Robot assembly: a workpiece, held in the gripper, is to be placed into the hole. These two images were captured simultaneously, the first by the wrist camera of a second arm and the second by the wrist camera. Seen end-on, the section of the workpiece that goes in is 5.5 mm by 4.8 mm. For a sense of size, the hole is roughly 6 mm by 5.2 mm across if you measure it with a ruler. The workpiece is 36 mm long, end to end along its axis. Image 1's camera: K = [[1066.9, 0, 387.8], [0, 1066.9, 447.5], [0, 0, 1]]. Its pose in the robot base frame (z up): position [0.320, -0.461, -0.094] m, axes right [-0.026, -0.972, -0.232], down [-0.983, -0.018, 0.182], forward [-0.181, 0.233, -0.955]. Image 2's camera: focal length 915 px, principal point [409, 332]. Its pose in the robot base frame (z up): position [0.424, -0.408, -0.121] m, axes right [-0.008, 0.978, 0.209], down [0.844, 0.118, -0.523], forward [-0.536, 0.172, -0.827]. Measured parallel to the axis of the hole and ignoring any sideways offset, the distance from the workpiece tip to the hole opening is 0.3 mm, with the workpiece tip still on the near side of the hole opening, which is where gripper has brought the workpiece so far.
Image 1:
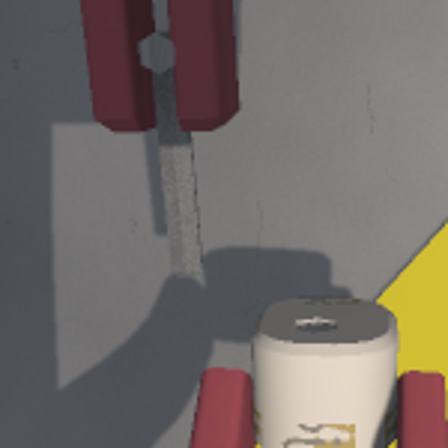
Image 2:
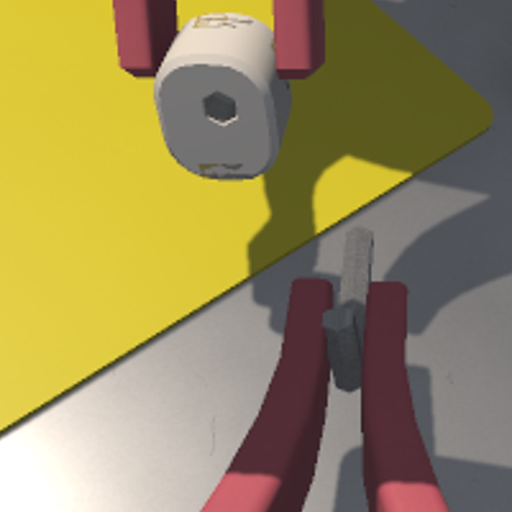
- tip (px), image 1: [187, 271]
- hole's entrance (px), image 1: [315, 325]
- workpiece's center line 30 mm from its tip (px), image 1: [169, 73]
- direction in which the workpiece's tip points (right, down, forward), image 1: [0.02, 0.93, 0.38]
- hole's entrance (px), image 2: [220, 108]
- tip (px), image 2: [359, 236]
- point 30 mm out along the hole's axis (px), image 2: [177, 216]
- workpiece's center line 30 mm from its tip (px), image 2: [349, 354]
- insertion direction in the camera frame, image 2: [0.06, -0.69, 0.72]
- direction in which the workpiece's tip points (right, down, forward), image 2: [0.02, -0.72, 0.70]
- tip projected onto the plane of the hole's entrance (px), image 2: [360, 235]
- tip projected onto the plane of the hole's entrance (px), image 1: [187, 273]
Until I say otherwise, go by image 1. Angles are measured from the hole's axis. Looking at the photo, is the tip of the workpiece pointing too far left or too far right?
It's pointing too far right.
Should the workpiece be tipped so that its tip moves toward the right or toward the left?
Its tip should move toward the left.
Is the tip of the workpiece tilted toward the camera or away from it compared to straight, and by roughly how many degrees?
Toward the camera, 2°
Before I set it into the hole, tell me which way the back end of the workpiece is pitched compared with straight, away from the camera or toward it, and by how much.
Away from the camera by 2°
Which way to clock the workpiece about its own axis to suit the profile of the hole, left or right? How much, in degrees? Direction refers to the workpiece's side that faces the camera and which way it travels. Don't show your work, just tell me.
left, 4°
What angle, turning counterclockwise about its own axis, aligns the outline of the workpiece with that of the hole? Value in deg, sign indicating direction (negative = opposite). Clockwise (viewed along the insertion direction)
-4
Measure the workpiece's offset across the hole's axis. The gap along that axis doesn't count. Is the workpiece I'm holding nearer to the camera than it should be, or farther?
It's farther than it should be.
